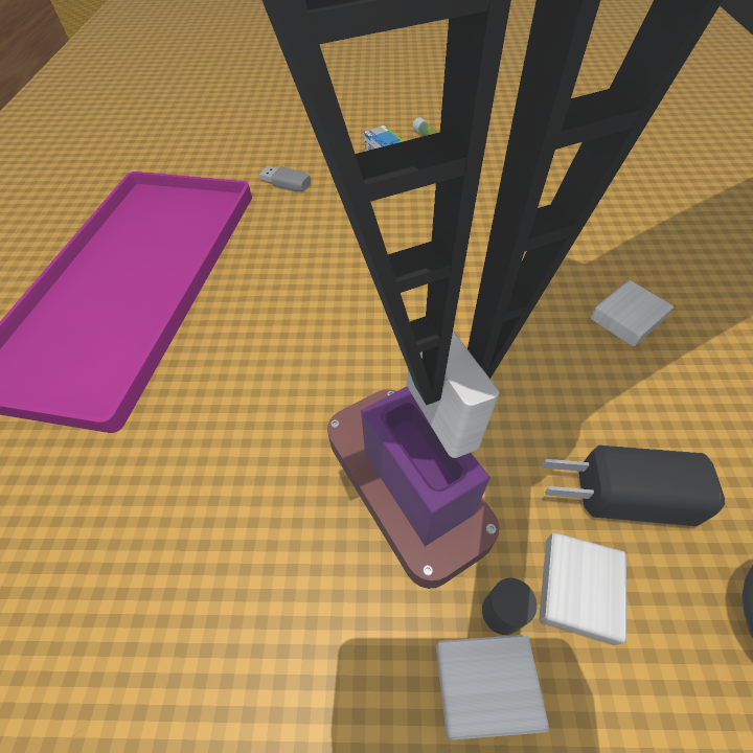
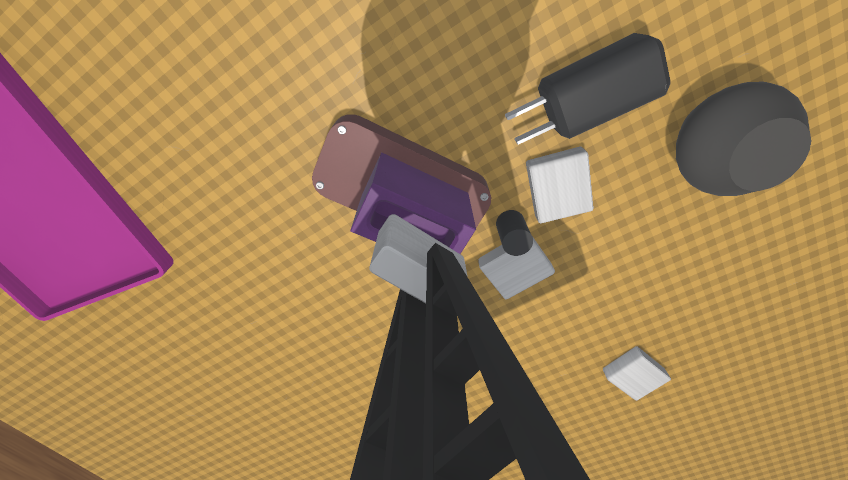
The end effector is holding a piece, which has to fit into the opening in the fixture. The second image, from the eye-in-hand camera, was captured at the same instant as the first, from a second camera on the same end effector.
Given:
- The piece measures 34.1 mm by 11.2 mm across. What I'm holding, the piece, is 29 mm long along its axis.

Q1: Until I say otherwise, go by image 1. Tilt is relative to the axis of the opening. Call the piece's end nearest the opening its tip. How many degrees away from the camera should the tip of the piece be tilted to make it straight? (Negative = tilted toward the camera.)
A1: 5°
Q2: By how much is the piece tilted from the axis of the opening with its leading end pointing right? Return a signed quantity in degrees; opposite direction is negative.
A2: -2
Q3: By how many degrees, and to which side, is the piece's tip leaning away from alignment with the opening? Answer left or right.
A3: 2 degrees, left
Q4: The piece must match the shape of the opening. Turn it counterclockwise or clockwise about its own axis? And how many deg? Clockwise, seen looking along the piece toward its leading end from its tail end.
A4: 8 degrees counterclockwise
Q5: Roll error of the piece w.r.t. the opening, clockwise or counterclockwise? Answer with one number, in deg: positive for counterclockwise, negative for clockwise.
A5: -8
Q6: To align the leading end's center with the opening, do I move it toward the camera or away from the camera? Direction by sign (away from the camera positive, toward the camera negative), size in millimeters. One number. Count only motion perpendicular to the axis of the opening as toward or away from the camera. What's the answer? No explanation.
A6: -1.7
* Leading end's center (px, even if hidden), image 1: (440, 414)
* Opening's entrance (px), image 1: (422, 441)
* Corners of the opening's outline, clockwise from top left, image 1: (381, 413), (410, 398), (467, 472), (436, 491)
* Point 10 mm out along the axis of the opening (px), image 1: (424, 428)
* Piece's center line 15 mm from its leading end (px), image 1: (447, 386)
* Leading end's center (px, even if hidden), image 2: (421, 246)
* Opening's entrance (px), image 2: (412, 230)
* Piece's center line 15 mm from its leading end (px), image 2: (421, 264)
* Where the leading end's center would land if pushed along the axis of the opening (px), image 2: (422, 223)
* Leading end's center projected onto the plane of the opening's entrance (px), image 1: (436, 439)
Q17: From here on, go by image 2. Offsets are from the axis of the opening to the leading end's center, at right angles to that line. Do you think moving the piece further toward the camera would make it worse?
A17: Yes
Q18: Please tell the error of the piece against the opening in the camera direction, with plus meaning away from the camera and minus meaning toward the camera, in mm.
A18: -3.6 mm
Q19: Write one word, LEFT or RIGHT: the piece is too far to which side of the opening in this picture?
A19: RIGHT
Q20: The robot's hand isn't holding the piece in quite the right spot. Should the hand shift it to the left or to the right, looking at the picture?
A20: It should shift it to the left.
